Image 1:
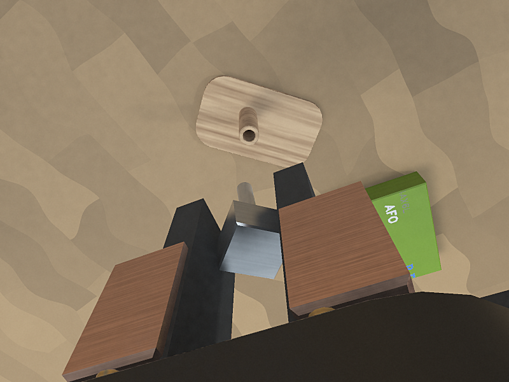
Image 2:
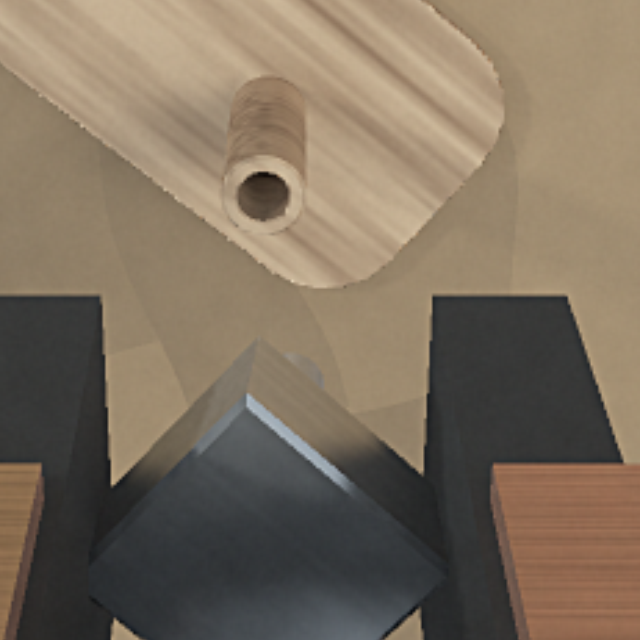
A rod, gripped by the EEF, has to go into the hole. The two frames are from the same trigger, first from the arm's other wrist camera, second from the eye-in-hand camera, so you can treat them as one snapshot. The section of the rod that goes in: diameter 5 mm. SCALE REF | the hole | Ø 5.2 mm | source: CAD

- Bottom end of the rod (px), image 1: (244, 187)
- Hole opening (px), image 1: (249, 136)
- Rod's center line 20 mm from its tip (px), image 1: (251, 225)
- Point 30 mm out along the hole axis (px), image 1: (251, 167)
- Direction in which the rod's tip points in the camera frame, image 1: [-0.12, -0.57, 0.82]
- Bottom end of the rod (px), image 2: (291, 381)
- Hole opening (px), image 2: (263, 197)
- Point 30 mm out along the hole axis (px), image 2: (255, 330)
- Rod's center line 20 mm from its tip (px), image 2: (272, 494)
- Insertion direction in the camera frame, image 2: [0.02, -0.45, 0.89]
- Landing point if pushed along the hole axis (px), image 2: (294, 189)
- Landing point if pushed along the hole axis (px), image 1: (243, 140)
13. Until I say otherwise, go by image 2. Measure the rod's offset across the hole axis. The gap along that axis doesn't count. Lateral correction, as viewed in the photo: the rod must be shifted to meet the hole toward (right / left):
Left
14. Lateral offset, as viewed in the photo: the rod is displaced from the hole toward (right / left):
Right
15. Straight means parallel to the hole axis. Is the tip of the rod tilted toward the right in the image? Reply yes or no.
yes
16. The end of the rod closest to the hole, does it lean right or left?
It leans right.
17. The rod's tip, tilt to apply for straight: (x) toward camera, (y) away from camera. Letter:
x
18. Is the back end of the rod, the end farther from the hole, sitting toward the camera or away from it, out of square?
Toward the camera
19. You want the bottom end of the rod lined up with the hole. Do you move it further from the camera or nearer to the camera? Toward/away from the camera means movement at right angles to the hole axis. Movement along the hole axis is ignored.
Further
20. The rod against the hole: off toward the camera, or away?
toward the camera
